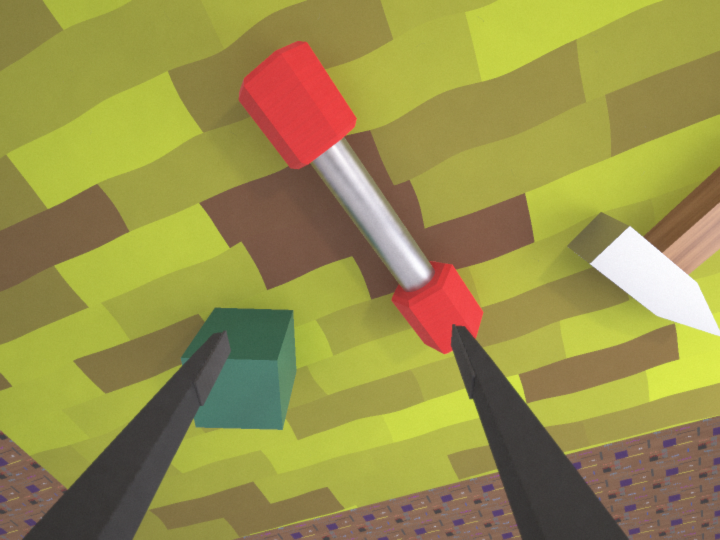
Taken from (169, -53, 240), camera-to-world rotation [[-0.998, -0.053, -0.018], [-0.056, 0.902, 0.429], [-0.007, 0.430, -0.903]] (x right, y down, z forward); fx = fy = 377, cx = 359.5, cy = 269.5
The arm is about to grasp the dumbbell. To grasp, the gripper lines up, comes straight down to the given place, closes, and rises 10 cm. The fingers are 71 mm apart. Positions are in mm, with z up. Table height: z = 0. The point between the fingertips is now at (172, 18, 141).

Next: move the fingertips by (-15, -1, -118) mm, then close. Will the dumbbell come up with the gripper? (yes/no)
no

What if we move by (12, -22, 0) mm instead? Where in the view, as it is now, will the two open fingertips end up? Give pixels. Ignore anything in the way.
(179, 276) and (421, 269)

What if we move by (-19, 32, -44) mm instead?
(306, 341) and (460, 337)
